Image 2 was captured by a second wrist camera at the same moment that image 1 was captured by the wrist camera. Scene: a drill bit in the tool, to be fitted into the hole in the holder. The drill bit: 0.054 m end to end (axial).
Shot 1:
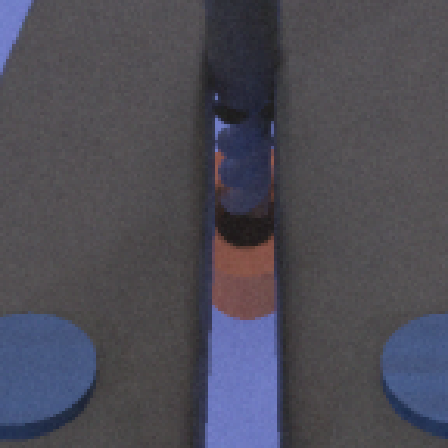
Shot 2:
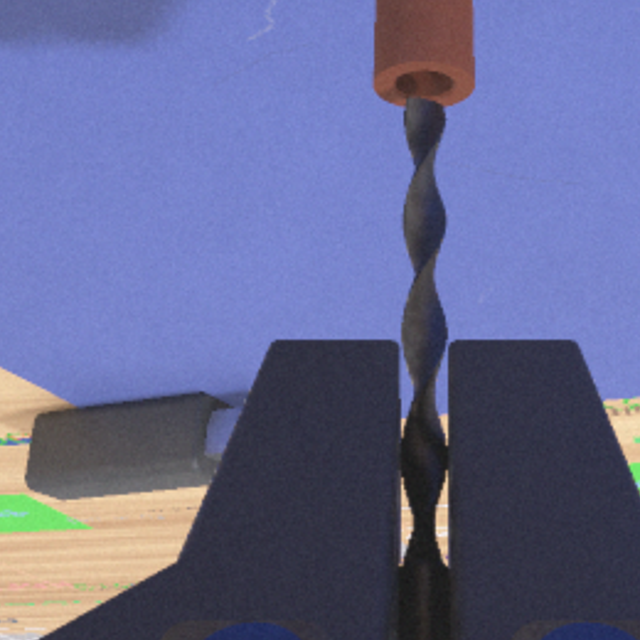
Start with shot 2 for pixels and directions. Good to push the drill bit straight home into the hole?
Yes. It's lined up and straight, so guide it straight in.
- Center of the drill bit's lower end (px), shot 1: (245, 200)
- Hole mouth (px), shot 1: (246, 208)
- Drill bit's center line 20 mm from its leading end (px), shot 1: (244, 125)
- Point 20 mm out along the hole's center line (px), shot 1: (244, 135)
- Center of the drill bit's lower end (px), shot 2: (425, 103)
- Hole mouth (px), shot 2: (424, 86)
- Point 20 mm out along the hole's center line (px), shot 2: (423, 370)
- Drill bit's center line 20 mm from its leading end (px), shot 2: (424, 391)
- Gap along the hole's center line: 1.3 mm
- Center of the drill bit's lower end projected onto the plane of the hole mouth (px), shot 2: (425, 87)
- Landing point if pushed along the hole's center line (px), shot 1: (245, 204)
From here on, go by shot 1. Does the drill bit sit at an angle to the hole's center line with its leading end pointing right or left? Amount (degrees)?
0.1° left
